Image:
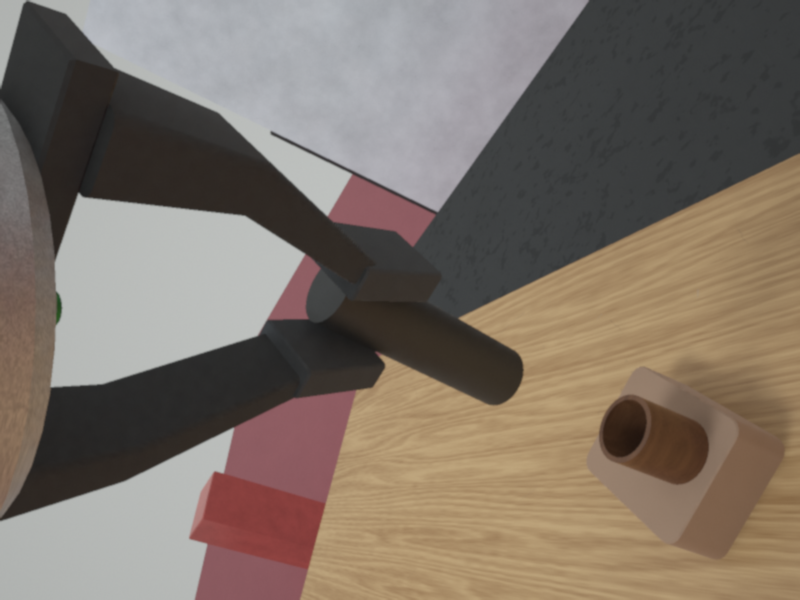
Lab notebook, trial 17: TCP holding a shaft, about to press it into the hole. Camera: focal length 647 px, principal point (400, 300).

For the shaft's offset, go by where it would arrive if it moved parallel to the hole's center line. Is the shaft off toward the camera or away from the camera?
away from the camera

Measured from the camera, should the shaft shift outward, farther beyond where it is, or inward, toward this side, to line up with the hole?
Inward

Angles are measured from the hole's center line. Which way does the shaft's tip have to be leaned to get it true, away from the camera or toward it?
Toward

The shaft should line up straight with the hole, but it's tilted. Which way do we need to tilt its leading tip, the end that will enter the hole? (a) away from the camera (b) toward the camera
b

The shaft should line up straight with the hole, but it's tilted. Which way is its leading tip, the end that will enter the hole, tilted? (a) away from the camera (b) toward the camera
a
